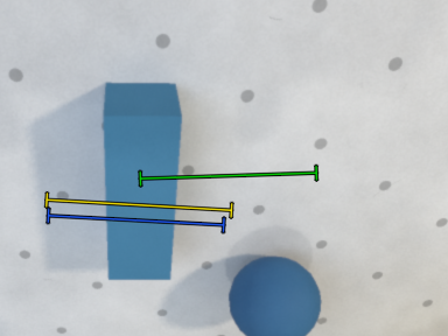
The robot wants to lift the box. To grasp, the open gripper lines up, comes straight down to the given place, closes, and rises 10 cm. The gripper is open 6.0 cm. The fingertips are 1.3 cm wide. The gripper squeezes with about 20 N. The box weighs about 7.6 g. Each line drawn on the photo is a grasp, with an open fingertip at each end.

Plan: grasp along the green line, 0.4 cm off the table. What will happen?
A finger hits the box on the way in.
